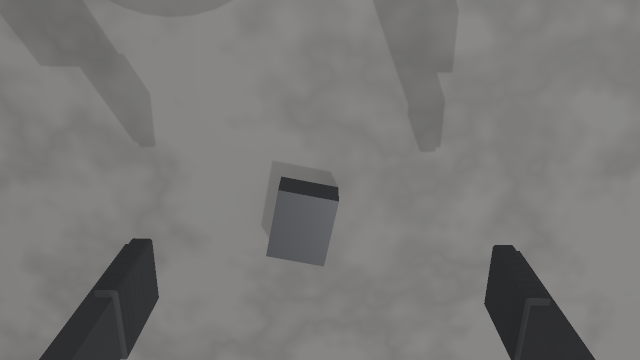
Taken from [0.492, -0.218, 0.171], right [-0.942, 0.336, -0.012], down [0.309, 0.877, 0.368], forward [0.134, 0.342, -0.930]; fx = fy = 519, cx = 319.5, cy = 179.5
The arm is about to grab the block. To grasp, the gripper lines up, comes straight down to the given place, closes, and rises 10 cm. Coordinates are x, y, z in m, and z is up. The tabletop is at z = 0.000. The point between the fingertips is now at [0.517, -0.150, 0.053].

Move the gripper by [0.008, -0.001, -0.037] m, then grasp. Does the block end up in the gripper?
No.
